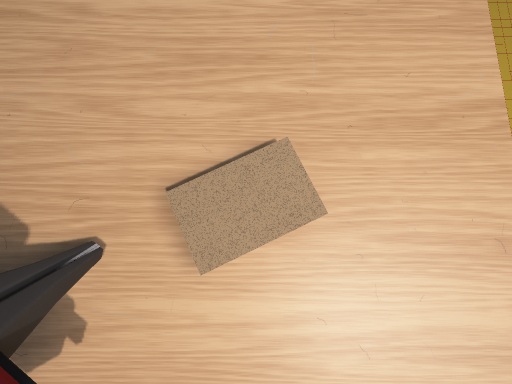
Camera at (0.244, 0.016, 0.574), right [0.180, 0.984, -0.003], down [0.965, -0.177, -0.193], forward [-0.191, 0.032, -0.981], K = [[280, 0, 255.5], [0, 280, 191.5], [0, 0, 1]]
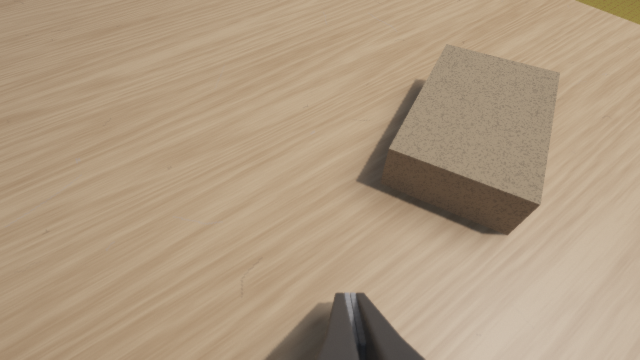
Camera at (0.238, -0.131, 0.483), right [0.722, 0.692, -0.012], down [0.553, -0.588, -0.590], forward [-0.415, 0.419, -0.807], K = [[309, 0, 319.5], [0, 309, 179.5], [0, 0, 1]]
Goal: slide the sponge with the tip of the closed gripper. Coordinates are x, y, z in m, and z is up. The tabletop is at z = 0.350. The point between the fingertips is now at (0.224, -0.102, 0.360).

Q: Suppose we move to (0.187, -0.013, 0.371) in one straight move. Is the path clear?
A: No.

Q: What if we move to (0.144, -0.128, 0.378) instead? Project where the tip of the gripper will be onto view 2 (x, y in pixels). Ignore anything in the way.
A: (162, 198)

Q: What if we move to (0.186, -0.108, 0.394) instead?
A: (258, 208)

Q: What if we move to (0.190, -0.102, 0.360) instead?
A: (289, 248)

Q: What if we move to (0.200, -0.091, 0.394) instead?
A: (323, 202)
